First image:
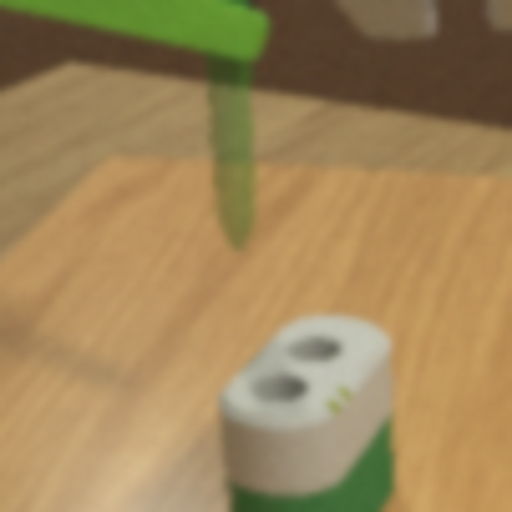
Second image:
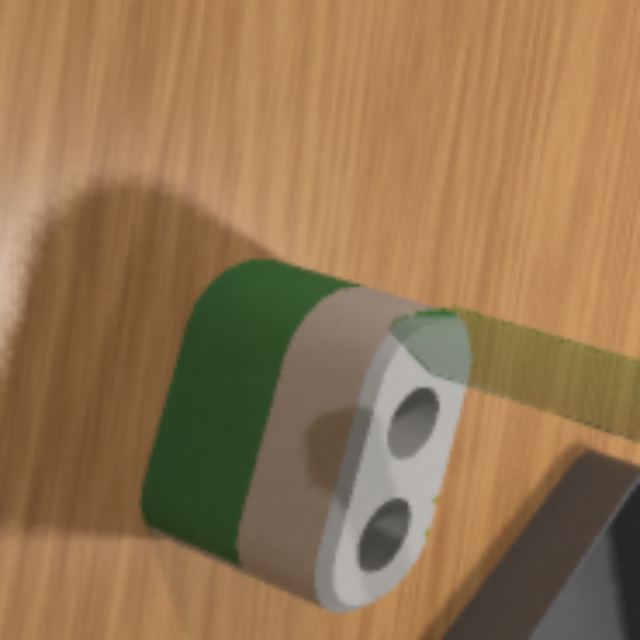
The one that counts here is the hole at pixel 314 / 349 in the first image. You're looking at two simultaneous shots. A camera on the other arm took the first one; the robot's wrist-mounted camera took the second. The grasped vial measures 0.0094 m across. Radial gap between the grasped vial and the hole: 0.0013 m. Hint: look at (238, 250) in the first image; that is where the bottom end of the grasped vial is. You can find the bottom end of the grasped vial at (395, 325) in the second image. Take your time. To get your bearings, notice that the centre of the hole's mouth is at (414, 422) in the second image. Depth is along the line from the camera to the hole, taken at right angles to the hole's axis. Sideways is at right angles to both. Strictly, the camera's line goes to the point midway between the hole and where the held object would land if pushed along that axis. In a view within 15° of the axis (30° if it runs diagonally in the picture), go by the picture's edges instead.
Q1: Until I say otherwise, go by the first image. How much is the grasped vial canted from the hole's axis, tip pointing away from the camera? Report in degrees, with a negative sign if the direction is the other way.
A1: 0.0
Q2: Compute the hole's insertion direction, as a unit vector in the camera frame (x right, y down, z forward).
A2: [-0.02, 0.92, 0.39]
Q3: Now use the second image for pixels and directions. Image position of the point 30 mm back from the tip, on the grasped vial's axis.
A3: (586, 384)
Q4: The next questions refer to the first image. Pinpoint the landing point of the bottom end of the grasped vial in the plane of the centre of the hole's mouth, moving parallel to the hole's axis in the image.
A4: (242, 297)
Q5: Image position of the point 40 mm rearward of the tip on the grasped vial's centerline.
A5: (229, 82)
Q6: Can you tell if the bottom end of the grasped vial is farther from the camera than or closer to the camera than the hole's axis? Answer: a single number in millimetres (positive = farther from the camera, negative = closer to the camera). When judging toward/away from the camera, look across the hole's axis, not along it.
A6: 28.8
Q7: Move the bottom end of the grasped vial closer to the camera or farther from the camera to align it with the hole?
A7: closer
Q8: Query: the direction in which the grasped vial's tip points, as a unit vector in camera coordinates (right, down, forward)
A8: [-0.02, 0.92, 0.39]
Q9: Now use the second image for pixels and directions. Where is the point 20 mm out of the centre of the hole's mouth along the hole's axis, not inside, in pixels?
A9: (516, 458)
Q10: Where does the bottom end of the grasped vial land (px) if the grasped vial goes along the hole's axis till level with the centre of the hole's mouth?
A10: (327, 304)
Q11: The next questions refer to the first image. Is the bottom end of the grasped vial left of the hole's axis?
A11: yes
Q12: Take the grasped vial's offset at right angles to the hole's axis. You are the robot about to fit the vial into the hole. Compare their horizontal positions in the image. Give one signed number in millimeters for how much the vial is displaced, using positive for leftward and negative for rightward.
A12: +15.4 mm
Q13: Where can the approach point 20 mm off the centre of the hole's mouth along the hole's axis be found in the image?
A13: (310, 264)
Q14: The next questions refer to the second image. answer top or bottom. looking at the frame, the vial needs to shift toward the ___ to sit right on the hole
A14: bottom
